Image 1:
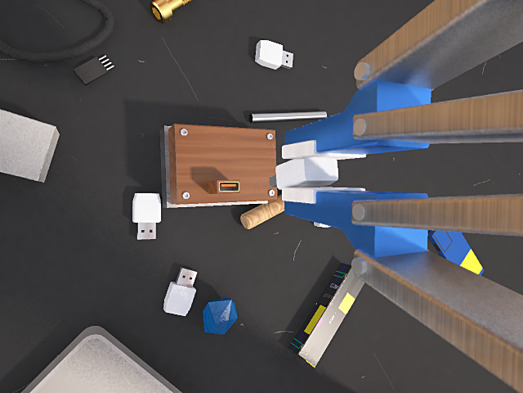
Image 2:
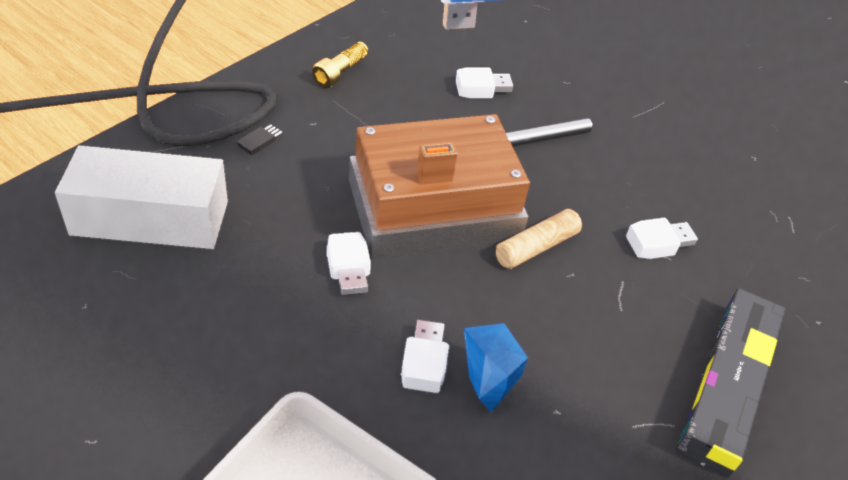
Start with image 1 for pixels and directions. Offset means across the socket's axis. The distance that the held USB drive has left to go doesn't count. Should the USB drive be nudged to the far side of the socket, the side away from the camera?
No

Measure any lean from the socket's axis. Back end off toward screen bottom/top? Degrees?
Toward screen top, 6.3°

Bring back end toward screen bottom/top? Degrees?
Toward screen bottom, 6.3°

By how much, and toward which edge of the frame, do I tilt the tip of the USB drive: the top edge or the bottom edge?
6.3° toward the top edge
